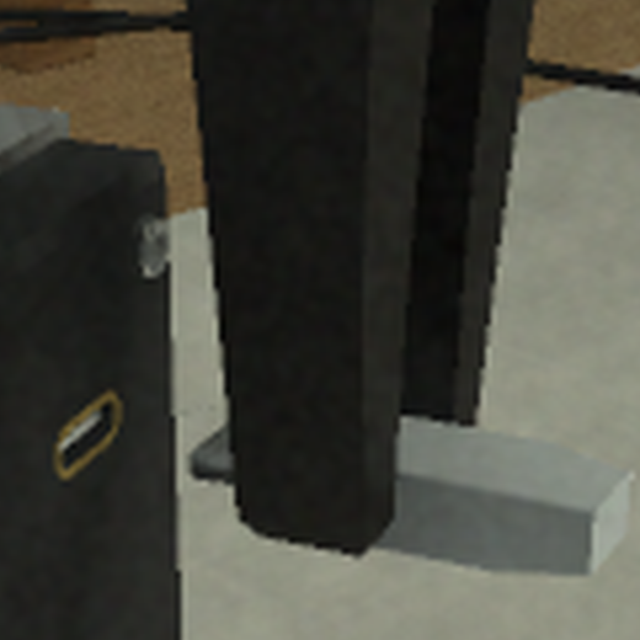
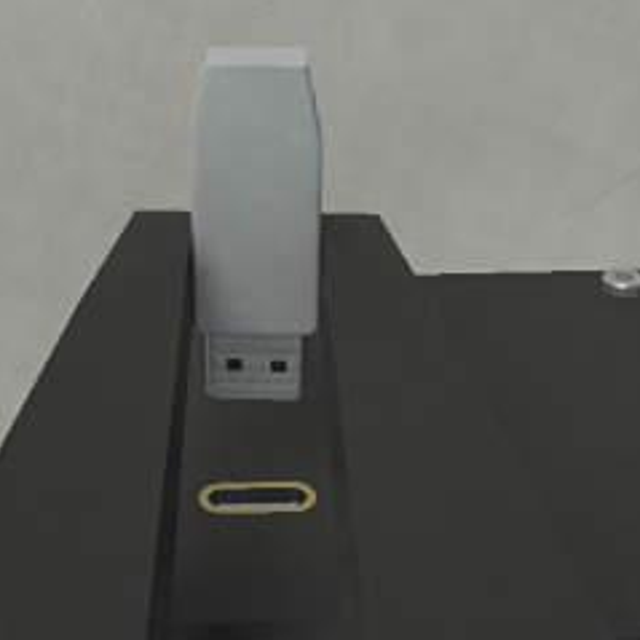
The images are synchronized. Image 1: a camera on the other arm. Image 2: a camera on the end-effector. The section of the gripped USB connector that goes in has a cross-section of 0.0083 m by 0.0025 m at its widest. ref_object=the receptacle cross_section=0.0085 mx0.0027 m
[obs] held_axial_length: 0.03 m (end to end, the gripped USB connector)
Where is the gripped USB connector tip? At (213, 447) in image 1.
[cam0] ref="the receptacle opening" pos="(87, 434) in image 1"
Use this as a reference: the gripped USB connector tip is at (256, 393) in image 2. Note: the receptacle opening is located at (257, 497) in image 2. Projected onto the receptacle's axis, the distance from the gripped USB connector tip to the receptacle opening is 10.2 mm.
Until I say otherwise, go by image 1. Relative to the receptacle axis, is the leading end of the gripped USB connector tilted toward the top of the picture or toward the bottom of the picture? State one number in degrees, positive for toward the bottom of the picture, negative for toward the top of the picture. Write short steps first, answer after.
Leading end at (213, 447)
20 mm back along its center line: (475, 497)
If it were straight, that would be at (476, 495)
The difference has a component of 1.7 px toward the bottom of the picture
At about 14.66 px/mm, that's 1.7 / 14.66 = 0.1 mm
Its rear end leans asin(0.1 / 20) = 0° that way
=> 0
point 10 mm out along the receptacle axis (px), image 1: (210, 457)
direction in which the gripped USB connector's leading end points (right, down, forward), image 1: [-0.90, -0.19, 0.40]
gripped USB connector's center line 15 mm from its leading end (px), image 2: (256, 226)
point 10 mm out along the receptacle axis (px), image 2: (256, 390)
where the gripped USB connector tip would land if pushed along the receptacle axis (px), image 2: (257, 503)
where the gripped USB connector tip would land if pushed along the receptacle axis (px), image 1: (87, 423)
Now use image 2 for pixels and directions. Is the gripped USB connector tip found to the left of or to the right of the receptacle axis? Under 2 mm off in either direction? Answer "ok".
ok
